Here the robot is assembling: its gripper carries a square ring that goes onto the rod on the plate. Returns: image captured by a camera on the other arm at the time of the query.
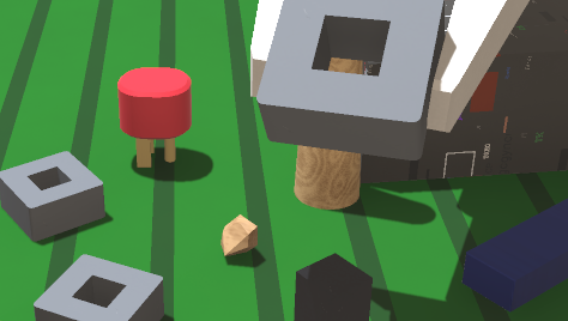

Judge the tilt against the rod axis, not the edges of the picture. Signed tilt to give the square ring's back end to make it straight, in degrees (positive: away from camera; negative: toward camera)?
+32°

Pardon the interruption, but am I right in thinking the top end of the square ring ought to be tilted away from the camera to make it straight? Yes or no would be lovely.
Yes

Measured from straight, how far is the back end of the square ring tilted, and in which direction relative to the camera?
32°, toward the camera

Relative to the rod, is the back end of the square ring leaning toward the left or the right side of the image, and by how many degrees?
Toward the left side, 6 degrees

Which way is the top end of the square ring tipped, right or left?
It's tipped left.

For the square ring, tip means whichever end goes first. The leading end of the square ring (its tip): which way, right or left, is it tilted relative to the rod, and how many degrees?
Right, 6°

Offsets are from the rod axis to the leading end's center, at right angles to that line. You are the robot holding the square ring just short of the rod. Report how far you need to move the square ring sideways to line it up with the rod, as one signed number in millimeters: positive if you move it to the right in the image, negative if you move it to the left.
-2.0 mm

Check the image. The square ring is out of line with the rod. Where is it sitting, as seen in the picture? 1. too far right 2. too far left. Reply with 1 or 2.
1

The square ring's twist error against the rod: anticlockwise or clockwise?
The twist error is anticlockwise.

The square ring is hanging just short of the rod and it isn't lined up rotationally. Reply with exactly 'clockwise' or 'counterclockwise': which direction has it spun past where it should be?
counterclockwise

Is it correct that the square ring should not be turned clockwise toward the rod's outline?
No

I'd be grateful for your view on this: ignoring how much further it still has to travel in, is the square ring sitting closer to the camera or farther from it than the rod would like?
closer
